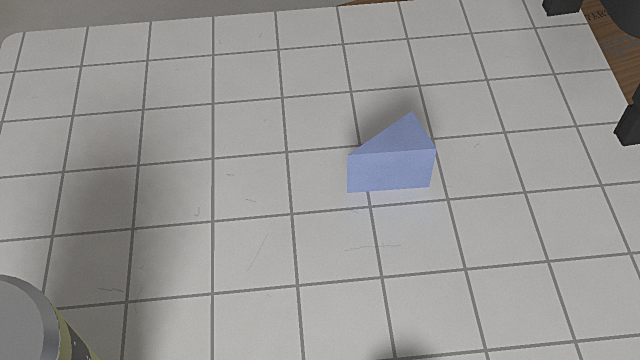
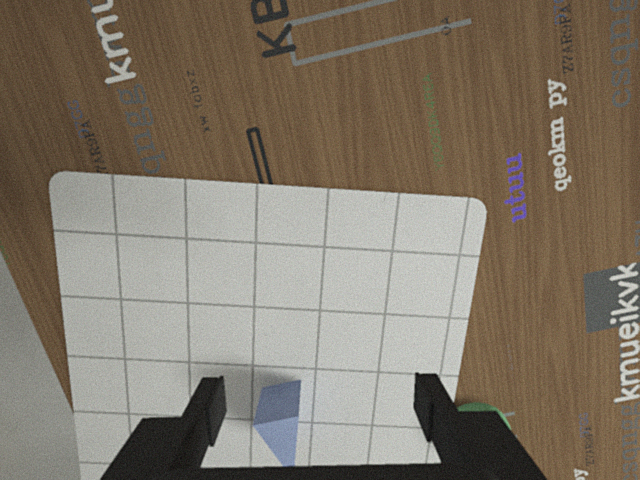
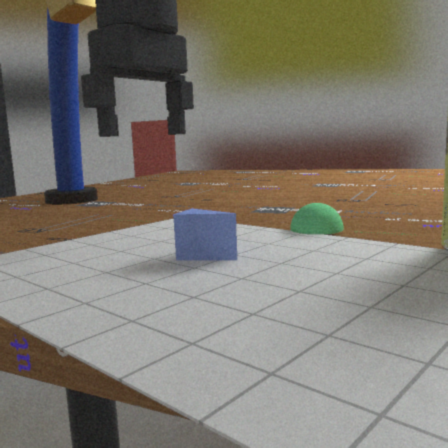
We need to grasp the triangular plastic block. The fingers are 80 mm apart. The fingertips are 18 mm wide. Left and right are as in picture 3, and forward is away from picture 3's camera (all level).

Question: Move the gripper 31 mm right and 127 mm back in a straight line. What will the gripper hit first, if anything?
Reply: Nothing
